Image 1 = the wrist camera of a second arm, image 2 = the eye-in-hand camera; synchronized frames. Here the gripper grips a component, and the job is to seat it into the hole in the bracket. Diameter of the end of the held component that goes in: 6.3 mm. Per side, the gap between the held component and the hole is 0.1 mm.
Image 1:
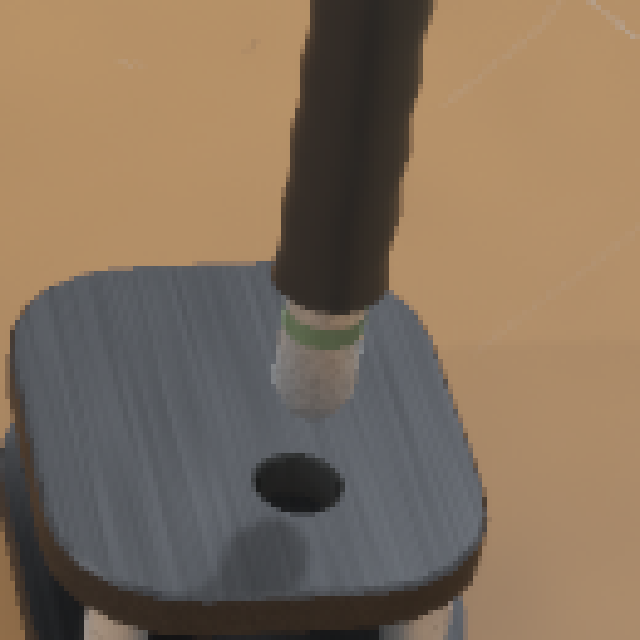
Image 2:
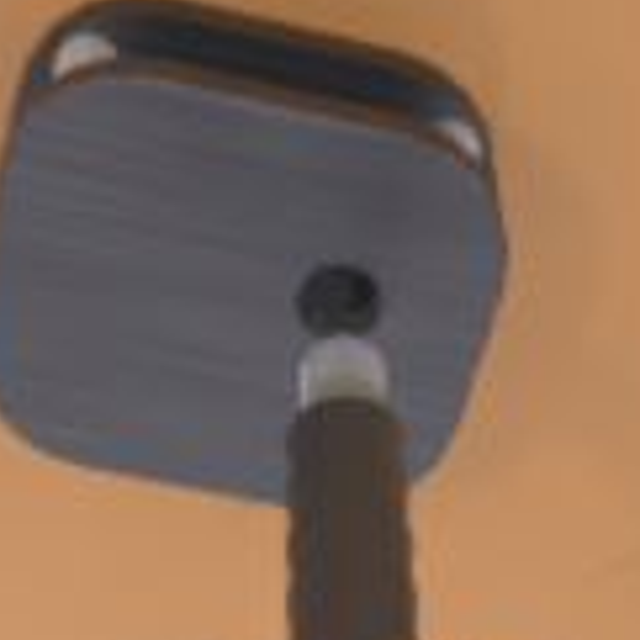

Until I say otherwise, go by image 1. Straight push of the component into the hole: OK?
Yes. It's lined up and straight, so slide it straight in.
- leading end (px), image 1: x=310, y=403
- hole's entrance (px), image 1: x=297, y=483
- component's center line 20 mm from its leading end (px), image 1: x=342, y=194
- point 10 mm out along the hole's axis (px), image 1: x=312, y=384
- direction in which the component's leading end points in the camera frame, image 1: [-0.03, 0.74, 0.68]
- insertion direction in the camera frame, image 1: [-0.03, 0.74, 0.67]
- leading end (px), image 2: x=342, y=357
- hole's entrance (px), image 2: x=339, y=304
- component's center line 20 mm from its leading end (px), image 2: x=348, y=508
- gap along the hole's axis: 8.2 mm
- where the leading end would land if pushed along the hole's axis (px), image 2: x=340, y=304
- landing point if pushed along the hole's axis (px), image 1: x=298, y=483
